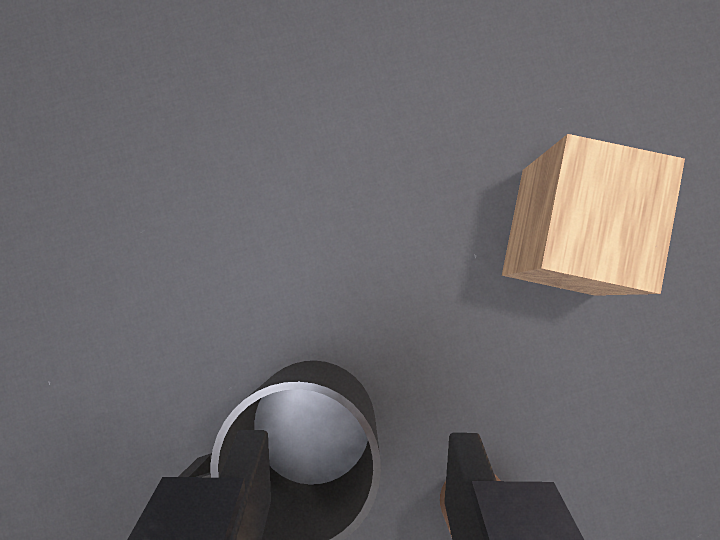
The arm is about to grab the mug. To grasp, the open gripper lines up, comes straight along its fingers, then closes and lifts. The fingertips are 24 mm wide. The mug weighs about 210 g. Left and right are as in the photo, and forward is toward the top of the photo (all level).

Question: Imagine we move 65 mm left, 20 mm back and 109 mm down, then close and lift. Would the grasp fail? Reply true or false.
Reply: false

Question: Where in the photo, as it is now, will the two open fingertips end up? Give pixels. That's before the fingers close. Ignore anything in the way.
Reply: (175, 436) and (275, 437)

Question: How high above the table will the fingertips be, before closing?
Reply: 71 mm
